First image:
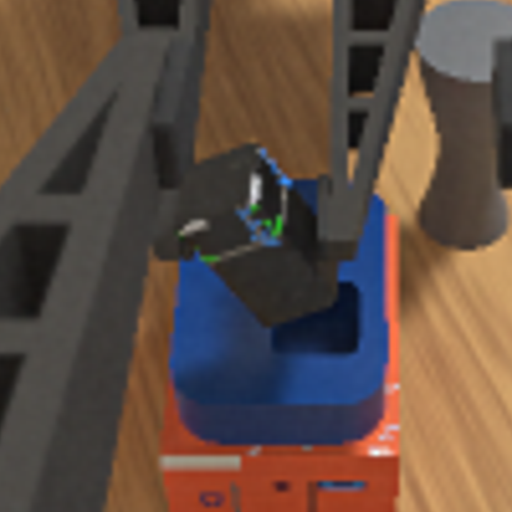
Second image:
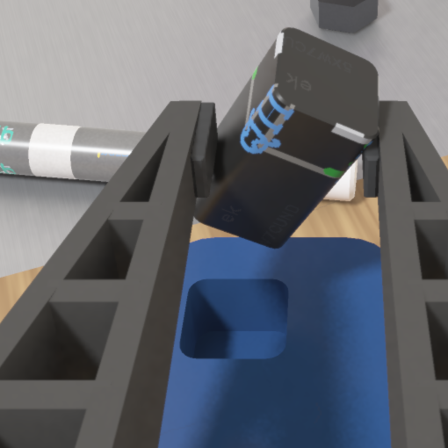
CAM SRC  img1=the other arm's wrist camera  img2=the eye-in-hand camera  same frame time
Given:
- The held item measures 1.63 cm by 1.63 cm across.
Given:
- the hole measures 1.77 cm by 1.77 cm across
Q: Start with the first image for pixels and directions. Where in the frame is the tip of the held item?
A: [301, 284]
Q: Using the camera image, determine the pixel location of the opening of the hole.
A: [315, 317]
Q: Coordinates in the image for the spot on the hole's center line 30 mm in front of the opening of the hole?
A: [312, 232]
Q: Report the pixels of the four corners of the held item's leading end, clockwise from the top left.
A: [268, 264], [342, 239], [337, 306], [260, 331]
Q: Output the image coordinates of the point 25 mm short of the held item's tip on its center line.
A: [230, 201]
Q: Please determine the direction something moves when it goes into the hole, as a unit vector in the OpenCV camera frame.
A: [-0.03, 0.64, 0.77]
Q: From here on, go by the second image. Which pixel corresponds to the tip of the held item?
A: [241, 197]
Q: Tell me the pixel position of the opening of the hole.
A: [235, 316]
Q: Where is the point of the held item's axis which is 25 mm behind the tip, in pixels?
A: [314, 101]
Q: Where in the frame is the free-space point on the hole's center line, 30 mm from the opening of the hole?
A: [222, 183]
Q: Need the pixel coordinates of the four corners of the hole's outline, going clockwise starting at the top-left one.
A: [190, 278], [289, 278], [285, 358], [176, 358]
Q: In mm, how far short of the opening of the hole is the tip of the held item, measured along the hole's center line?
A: 22 mm
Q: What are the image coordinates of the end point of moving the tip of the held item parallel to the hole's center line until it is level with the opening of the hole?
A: [249, 290]
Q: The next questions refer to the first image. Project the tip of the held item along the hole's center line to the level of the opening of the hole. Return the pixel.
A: [305, 344]
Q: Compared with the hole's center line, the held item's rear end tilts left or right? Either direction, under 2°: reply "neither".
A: left
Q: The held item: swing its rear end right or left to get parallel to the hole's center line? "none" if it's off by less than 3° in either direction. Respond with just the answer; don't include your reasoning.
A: right
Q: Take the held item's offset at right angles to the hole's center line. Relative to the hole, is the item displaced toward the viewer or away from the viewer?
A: Toward the viewer
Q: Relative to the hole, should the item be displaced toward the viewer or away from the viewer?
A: Away from the viewer
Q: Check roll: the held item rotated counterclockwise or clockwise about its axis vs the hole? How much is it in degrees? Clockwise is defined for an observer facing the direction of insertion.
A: 0°
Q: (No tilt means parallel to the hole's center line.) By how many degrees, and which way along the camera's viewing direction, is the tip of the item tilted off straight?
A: 12° toward the camera
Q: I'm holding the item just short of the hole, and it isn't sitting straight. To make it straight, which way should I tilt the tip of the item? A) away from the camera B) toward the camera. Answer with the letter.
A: A
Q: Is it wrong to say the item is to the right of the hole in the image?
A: Yes
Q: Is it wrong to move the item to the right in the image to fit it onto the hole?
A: No
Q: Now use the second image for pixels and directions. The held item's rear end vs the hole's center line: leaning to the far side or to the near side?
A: near side
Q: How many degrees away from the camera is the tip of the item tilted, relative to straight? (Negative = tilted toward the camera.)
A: 14°
